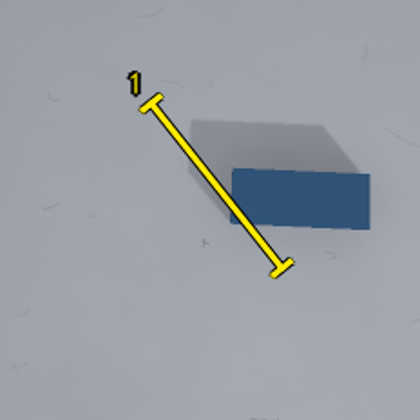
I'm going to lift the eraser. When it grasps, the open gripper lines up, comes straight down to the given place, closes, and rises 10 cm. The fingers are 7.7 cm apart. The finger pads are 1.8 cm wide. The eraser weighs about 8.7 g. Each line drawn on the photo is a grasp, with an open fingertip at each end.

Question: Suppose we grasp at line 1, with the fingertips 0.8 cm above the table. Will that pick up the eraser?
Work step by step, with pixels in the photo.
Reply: Open fingertips: (151, 103) and (281, 268)
Way in: clear.
The fingers overlap it by 0.3 cm from their tips.
They meet a corner or a slope.
That's too steep for friction to hold.
Answer: No.
